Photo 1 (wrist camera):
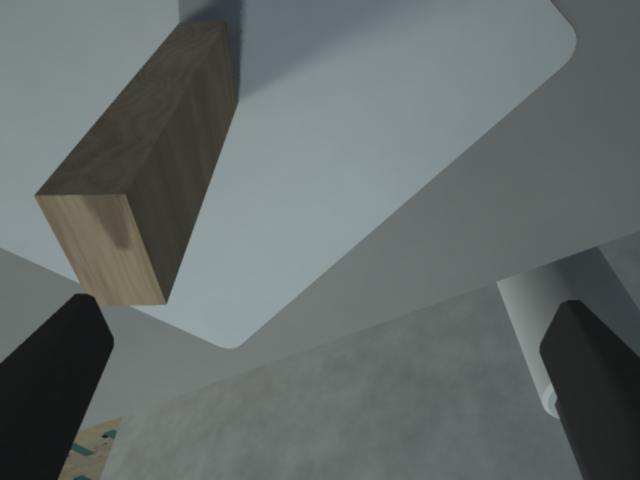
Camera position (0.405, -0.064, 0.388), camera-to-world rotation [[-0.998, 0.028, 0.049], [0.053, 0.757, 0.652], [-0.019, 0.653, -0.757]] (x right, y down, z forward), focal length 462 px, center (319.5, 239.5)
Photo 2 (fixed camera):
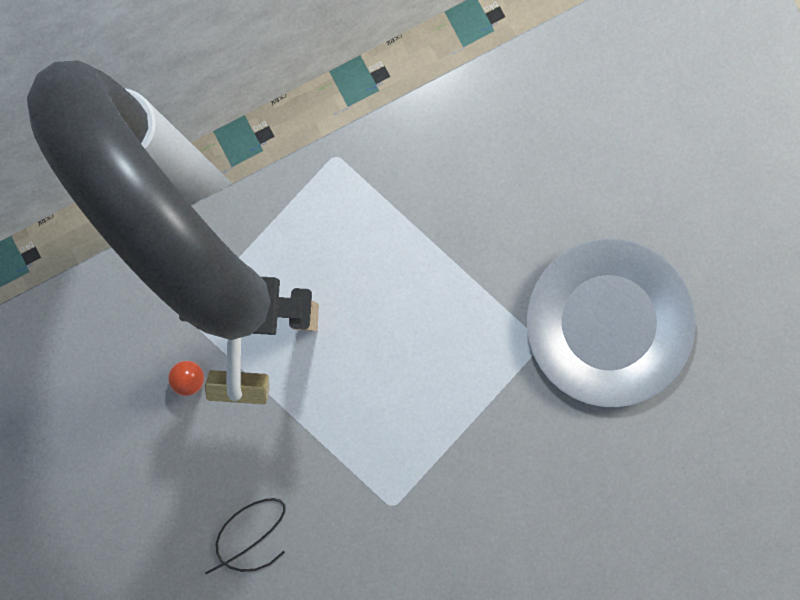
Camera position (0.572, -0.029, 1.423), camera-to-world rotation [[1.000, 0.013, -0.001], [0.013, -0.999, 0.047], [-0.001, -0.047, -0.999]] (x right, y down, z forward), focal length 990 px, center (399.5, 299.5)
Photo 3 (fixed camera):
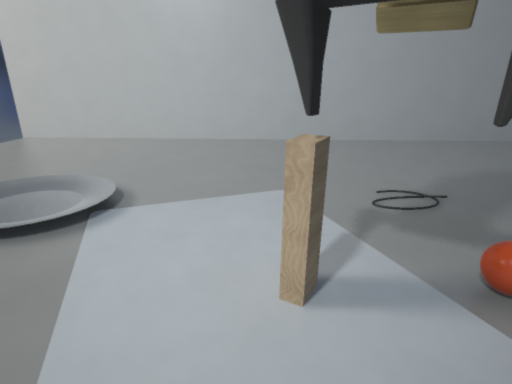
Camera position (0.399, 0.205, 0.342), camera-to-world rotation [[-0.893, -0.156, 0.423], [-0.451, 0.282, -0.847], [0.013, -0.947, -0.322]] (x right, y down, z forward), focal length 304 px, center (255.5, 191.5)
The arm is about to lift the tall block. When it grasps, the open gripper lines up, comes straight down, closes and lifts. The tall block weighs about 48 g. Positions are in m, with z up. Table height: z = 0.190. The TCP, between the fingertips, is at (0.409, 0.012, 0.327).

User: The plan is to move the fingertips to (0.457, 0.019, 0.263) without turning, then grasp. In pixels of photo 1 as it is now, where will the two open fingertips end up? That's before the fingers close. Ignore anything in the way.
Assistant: (42, 184) and (323, 187)

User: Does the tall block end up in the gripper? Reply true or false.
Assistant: true
